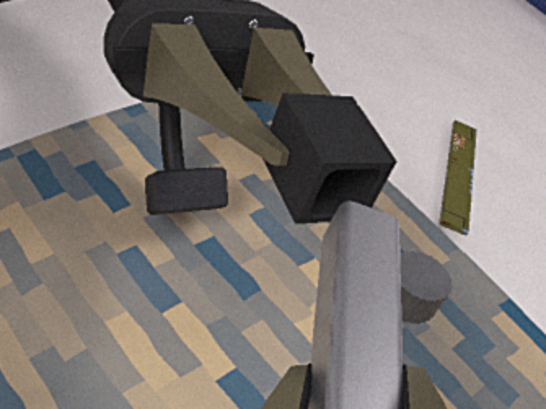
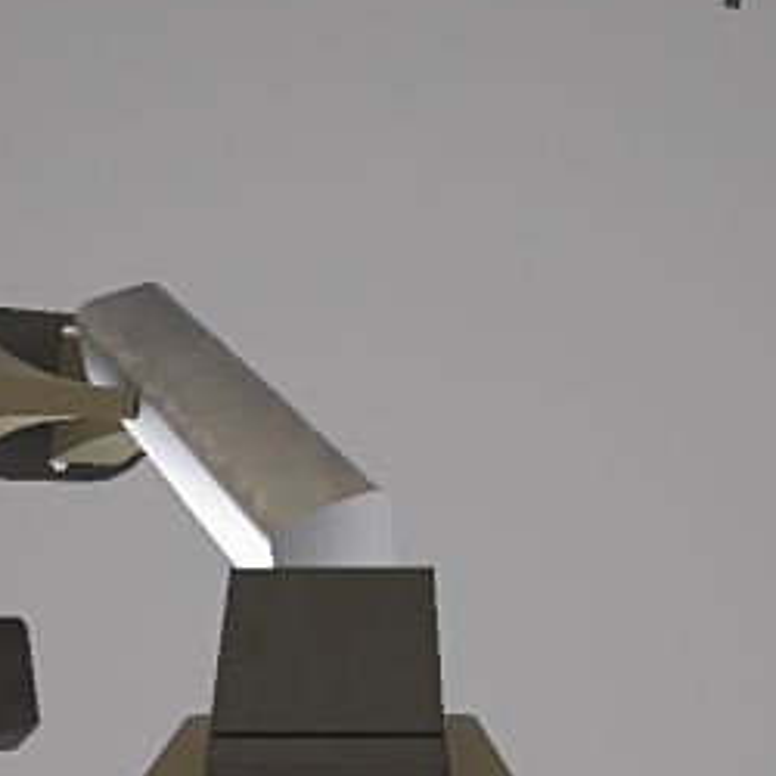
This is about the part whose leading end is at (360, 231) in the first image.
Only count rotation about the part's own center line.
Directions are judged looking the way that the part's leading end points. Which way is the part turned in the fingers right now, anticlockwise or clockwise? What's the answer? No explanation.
clockwise
